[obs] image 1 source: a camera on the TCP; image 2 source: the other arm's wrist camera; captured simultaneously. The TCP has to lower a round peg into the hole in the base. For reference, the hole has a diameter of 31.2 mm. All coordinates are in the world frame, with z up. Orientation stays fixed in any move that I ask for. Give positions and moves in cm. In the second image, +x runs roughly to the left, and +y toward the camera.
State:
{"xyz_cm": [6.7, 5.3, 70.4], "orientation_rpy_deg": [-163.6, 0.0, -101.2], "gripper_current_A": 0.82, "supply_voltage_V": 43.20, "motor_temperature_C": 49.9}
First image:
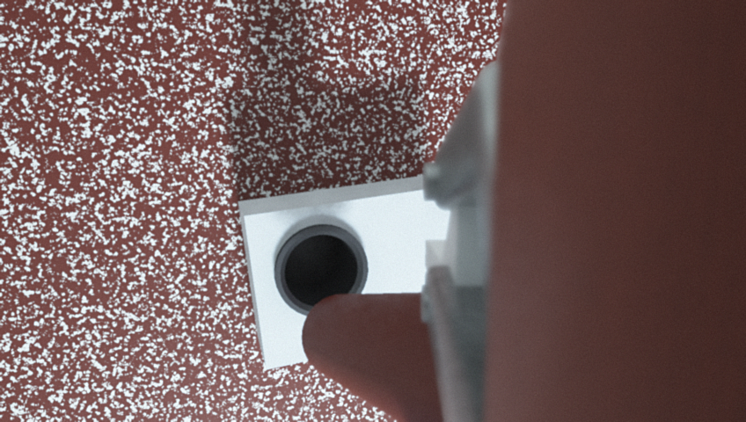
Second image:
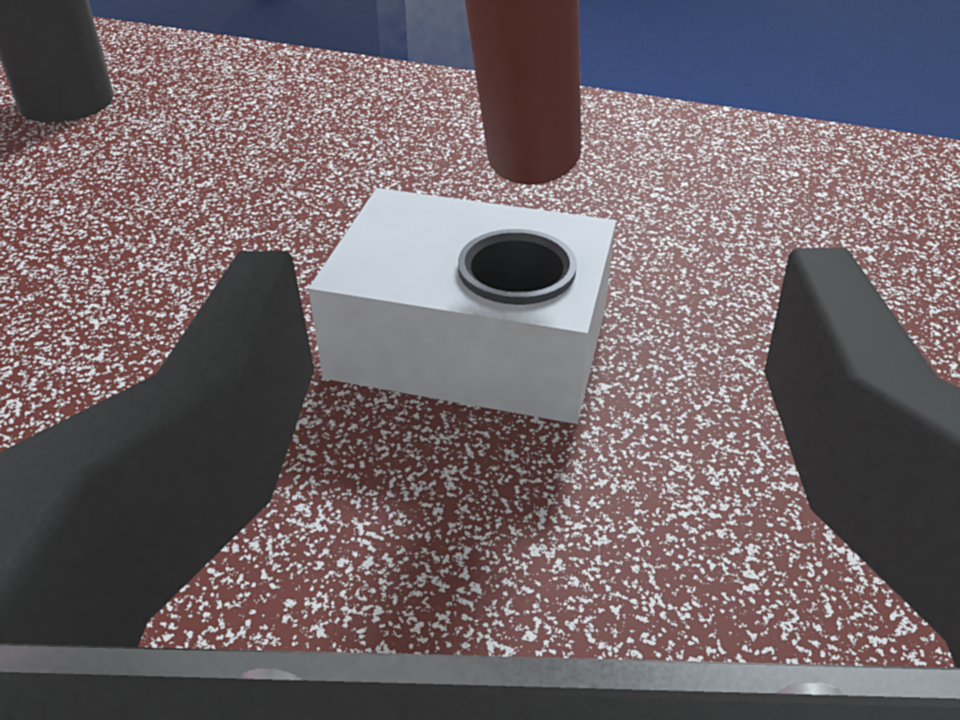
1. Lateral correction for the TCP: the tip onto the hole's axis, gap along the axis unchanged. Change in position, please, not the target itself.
[0.3, 1.5, 0.0]
